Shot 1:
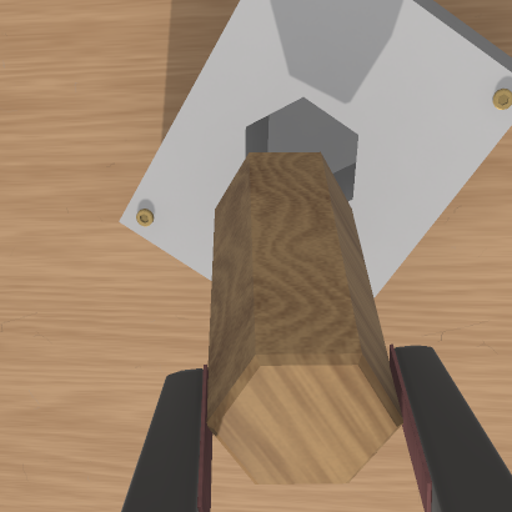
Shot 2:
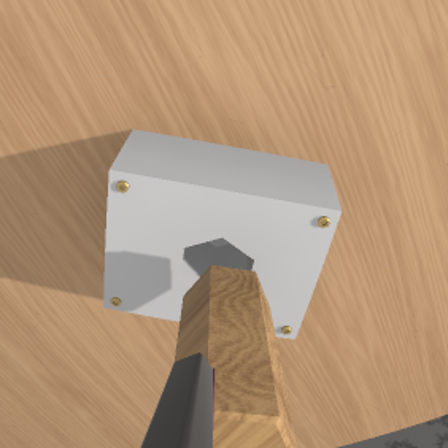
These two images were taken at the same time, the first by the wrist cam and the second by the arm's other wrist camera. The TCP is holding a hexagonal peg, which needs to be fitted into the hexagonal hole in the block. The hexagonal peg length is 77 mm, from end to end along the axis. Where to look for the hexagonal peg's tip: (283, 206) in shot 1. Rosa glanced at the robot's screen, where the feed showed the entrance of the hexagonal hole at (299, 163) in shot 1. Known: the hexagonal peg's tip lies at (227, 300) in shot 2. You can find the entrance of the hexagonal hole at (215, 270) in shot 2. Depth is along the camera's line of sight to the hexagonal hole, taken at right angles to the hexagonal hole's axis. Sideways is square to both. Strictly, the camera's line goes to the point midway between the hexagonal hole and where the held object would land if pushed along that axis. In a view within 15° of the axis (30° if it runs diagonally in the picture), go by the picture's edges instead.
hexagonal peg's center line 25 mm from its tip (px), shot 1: (288, 261)
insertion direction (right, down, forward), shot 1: [0.16, -0.49, 0.85]
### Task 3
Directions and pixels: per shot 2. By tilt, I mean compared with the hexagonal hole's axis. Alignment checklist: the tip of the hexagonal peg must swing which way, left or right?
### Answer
right
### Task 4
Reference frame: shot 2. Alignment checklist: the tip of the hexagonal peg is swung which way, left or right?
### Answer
left
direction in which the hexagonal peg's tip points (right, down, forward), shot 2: [-0.02, -0.28, 0.96]
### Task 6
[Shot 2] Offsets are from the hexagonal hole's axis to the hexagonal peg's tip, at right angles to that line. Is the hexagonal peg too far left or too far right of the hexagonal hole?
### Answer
right
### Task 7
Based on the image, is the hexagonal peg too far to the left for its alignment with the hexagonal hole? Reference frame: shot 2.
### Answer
No
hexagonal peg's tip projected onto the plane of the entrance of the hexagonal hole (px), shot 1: (293, 183)
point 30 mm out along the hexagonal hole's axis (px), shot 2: (209, 323)
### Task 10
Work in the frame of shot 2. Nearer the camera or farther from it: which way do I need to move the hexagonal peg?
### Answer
Farther from it.
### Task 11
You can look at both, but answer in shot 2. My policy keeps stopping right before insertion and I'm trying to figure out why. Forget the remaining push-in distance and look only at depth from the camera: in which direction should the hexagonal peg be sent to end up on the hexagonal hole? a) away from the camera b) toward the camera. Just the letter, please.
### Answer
a
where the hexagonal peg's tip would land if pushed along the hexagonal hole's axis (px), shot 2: (229, 269)
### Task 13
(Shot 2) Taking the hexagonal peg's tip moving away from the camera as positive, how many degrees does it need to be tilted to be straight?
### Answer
-13°
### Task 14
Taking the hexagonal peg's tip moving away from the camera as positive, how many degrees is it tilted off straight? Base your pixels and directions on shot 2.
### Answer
13°
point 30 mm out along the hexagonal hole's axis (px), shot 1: (282, 200)
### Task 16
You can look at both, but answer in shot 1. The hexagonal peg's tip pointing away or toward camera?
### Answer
toward
